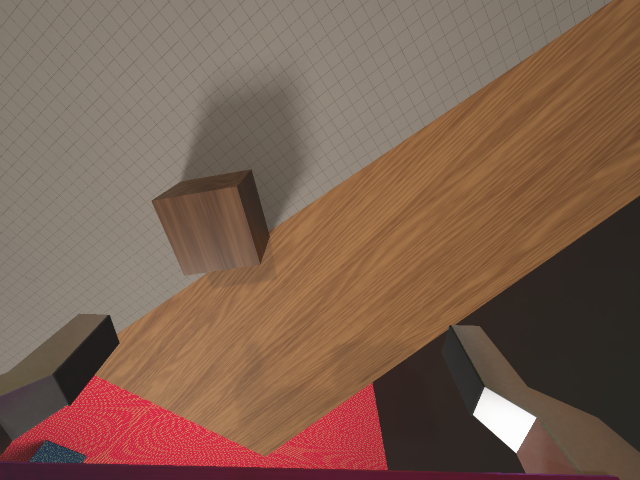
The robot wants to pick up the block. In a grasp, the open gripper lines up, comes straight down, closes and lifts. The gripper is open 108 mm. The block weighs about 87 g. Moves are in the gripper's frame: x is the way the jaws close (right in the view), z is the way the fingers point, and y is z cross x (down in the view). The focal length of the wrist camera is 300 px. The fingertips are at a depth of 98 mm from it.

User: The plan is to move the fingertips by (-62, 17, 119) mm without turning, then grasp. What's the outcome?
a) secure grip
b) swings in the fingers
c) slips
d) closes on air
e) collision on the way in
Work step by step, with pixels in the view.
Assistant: Open fingertips: (136, 224) and (290, 229)
Their height above the table: 33 mm
Way in: clear.
The fingers overlap it by 12 mm from their tips.
Width at the pads: 59 mm
Once gripped, the pads press on it about 10° from head-on.
Weight: about 87 g
Center of mass: (218, 221), 0 mm horizontally from the middle of where it's gripped
The pads can hold that.
Answer: a

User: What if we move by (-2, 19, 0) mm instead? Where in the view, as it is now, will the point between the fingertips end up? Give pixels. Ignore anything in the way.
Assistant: (277, 373)

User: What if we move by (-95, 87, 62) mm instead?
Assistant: (145, 362)
